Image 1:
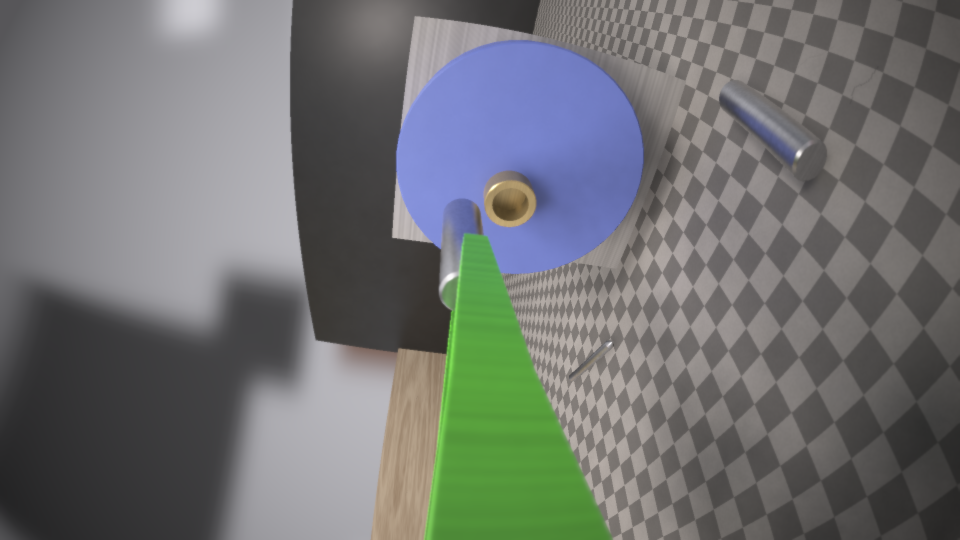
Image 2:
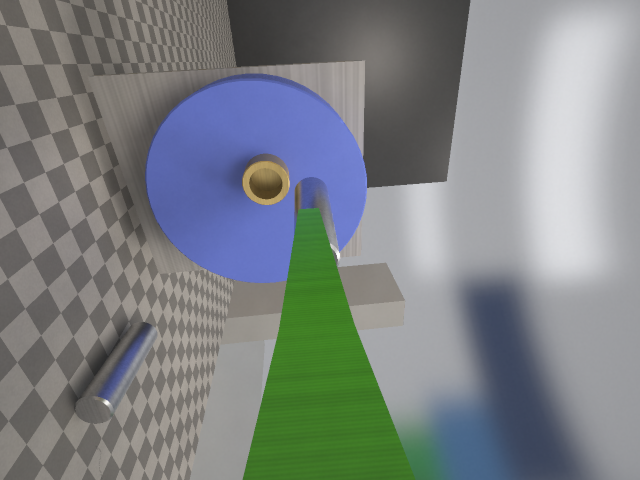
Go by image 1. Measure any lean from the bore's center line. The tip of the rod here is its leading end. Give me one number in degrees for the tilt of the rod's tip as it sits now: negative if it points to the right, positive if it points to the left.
+3°
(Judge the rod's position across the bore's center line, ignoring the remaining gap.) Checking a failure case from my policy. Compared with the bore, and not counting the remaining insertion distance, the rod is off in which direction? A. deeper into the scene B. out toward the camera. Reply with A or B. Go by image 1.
B
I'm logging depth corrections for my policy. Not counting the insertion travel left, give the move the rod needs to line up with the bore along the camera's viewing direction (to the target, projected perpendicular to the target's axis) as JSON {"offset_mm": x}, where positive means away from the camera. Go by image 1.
{"offset_mm": 4.1}
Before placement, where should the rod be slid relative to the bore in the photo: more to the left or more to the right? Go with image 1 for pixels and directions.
It should be slid more to the right.
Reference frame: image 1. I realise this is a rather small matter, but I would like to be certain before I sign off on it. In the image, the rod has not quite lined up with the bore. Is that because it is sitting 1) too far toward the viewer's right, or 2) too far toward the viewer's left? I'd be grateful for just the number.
2
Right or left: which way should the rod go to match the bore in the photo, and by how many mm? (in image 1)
Right, 18.2 mm
